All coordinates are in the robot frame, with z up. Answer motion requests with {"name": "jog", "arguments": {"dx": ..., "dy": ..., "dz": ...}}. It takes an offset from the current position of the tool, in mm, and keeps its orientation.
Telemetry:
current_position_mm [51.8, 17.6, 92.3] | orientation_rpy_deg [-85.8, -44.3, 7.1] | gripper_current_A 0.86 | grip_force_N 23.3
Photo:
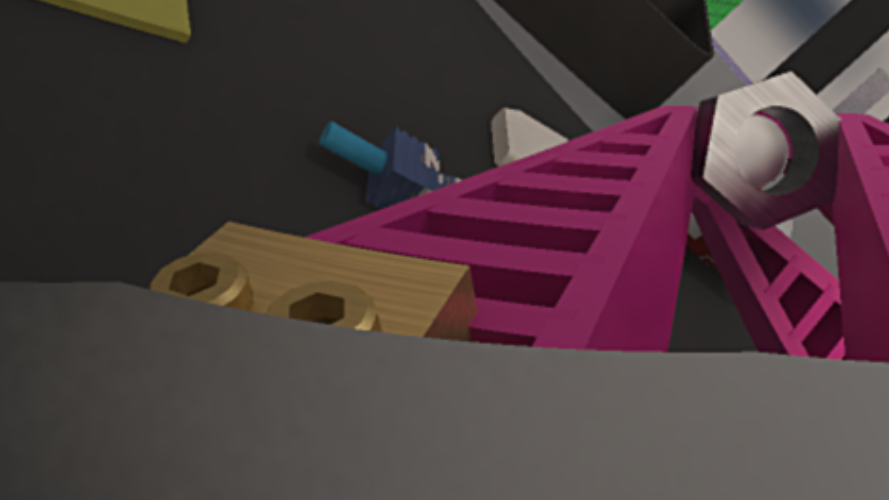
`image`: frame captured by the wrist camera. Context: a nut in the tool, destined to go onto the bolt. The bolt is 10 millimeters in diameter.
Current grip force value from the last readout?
23.3 N
